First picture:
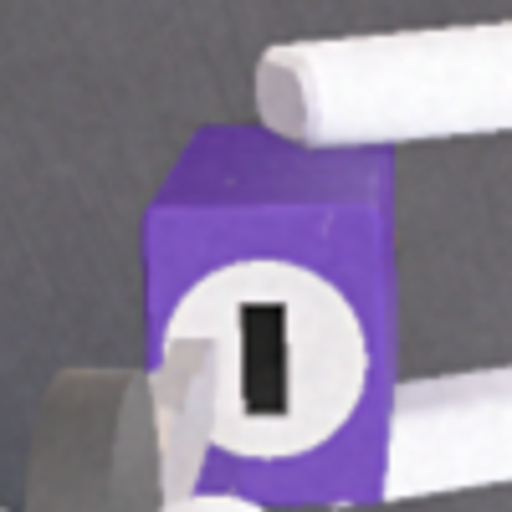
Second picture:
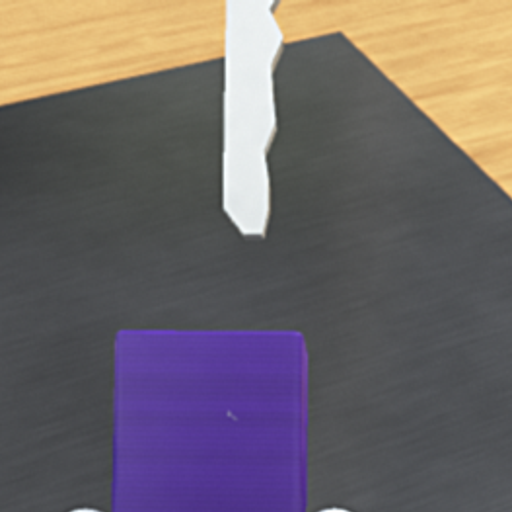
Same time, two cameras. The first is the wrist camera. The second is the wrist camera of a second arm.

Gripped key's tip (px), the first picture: [197, 354]
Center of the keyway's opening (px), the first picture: [264, 360]
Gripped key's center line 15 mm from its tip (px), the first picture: [169, 424]
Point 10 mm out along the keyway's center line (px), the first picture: [252, 401]
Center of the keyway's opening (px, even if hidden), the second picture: [217, 343]
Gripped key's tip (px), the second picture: [253, 236]
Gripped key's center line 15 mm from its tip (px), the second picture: [255, 106]
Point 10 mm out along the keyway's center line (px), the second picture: [218, 253]
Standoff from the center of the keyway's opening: 12.7 mm
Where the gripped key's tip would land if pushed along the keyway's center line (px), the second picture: [252, 347]
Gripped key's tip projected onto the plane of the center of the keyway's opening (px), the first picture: [217, 305]

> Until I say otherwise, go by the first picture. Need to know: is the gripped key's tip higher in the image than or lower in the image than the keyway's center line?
Higher

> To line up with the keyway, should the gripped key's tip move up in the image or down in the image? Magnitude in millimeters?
3.5 mm down
